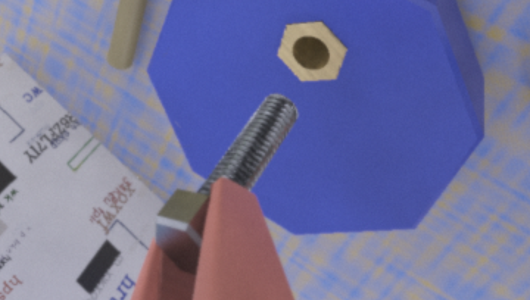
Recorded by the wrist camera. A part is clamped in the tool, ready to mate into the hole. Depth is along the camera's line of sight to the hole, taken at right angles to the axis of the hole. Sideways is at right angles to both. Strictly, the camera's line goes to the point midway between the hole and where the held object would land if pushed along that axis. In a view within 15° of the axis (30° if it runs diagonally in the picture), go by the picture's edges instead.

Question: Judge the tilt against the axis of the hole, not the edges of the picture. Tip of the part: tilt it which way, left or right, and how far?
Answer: 5° to the left
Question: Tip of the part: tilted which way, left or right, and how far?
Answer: 5° to the right
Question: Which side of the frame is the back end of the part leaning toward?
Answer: Left
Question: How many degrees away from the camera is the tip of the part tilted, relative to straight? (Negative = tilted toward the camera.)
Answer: -13°
